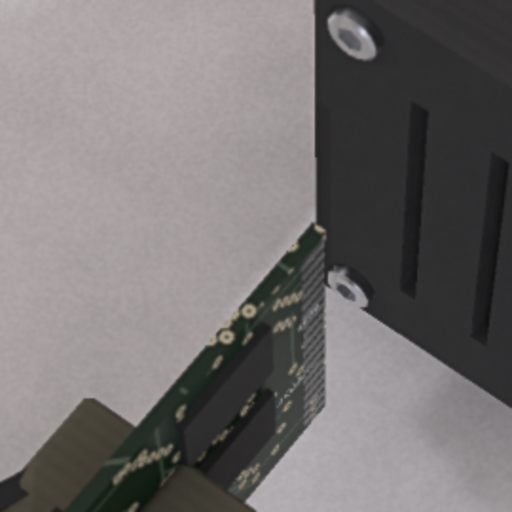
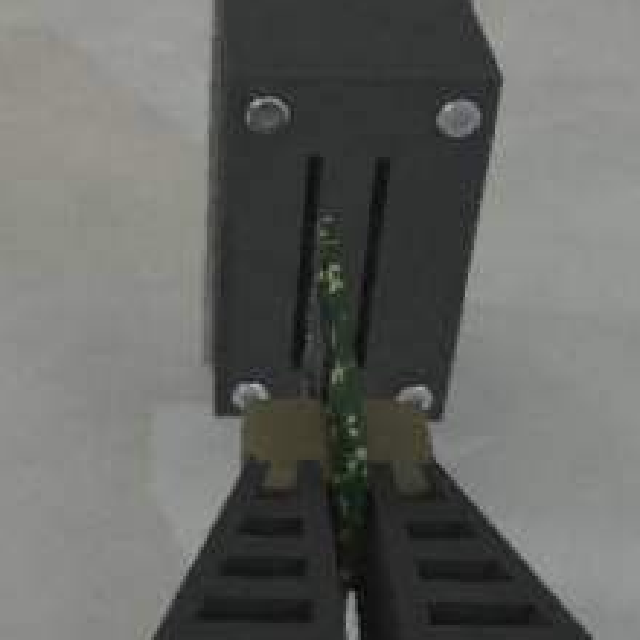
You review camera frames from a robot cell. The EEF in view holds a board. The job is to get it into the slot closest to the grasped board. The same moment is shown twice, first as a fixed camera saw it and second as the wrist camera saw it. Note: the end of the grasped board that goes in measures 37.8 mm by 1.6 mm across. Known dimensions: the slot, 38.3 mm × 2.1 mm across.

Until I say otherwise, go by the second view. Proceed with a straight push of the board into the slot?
Yes. It's lined up and straight, so slide it straight in.
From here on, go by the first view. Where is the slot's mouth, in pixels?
(413, 206)
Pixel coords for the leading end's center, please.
(320, 318)
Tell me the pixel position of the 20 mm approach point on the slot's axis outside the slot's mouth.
(296, 344)
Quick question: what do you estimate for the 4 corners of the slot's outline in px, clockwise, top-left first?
(410, 100), (428, 111), (415, 300), (399, 290)
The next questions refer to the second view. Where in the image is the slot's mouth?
(305, 268)
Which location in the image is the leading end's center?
(314, 334)
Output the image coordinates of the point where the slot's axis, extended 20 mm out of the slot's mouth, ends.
(315, 350)
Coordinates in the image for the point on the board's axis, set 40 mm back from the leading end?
(341, 544)
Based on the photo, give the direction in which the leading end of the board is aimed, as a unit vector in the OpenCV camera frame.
[0.02, -0.59, 0.80]
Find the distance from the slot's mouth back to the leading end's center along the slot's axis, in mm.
16.2 mm
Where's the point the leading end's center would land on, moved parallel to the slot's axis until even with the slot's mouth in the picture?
(306, 269)
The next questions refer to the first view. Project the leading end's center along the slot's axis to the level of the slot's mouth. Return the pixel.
(414, 207)
